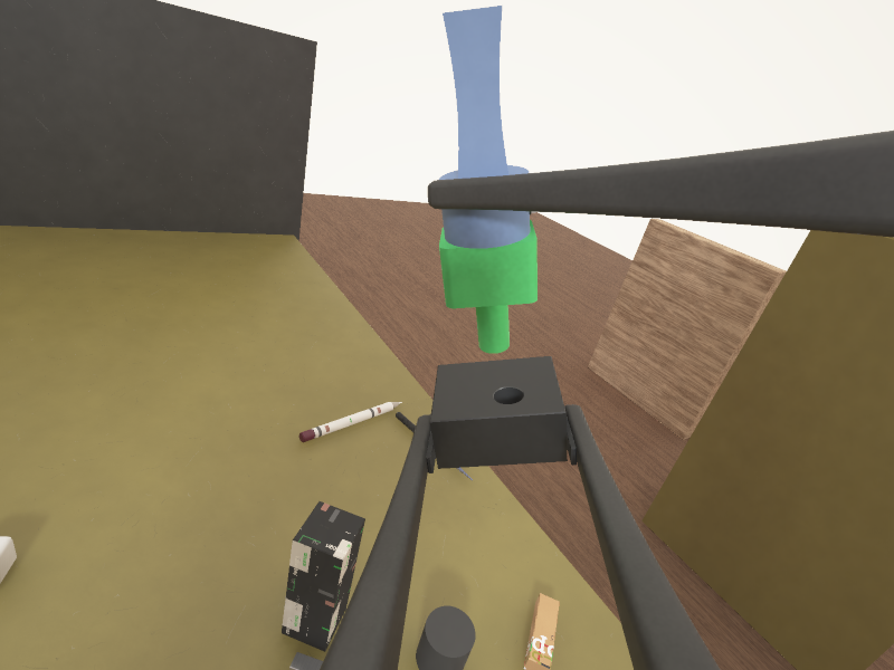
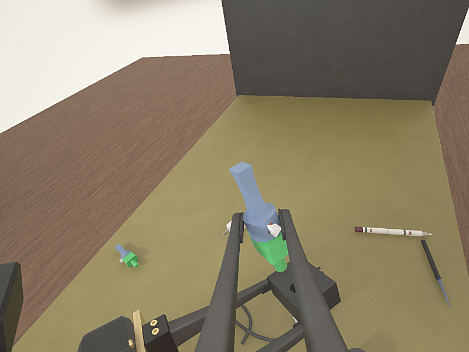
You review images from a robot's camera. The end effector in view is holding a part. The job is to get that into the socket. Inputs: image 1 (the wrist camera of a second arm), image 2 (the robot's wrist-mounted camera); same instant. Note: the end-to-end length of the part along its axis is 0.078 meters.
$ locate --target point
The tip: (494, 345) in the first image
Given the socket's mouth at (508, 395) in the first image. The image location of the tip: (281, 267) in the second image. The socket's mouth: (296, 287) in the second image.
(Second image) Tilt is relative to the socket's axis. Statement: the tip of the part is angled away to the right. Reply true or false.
true
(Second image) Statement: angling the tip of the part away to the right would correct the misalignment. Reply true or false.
false
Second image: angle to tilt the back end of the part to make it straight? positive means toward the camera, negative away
-3°
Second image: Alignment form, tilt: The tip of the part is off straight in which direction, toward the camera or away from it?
The tip is off straight by 3° away from the camera.
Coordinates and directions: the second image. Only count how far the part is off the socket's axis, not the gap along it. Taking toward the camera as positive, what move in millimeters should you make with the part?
1 mm
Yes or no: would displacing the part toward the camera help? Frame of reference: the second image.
Yes
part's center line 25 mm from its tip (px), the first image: (488, 261)
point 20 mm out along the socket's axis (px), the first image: (503, 336)
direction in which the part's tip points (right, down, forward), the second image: [0.36, 0.84, 0.40]
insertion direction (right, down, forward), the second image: [0.33, 0.88, 0.36]
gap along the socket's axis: 20 mm
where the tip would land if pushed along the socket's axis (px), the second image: (288, 288)
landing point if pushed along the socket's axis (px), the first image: (500, 404)
